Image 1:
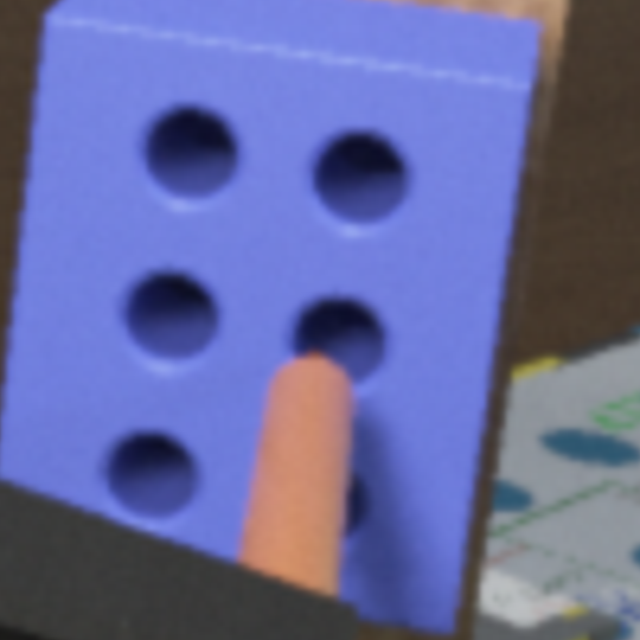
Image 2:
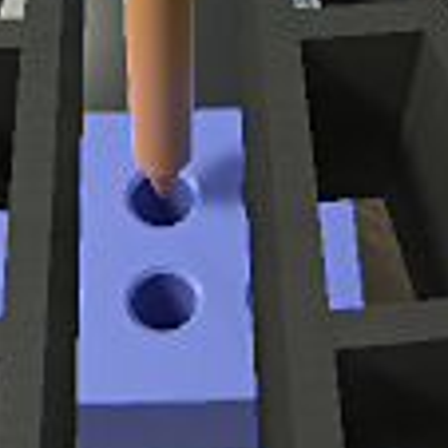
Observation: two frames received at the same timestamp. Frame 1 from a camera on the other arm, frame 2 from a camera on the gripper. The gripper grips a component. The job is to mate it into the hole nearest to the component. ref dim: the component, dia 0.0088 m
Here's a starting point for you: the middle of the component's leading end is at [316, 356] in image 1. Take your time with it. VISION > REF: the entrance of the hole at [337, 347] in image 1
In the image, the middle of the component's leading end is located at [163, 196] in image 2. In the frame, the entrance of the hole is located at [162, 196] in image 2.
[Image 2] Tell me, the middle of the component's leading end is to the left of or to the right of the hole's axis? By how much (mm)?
0.1 mm right
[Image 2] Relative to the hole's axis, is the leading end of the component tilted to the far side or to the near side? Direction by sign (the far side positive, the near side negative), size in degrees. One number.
-3
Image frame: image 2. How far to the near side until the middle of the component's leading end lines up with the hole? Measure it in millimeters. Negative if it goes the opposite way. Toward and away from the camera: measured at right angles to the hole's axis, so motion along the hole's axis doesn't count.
-1.9
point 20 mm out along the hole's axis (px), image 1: [320, 401]
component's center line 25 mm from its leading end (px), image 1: [306, 429]
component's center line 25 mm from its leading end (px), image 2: [161, 117]
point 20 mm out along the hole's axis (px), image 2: [161, 143]
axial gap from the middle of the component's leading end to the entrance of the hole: 4.3 mm
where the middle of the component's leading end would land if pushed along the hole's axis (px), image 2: [163, 207]
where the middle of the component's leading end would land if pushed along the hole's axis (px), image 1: [320, 345]
